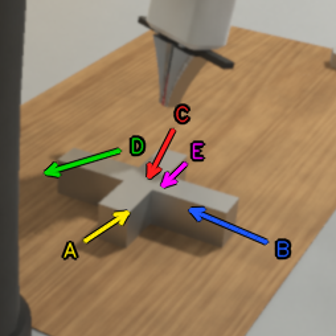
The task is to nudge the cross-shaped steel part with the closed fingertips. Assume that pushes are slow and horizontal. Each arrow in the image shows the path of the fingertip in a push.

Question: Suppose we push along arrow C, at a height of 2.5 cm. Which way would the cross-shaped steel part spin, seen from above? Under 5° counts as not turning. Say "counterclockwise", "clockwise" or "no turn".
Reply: no turn
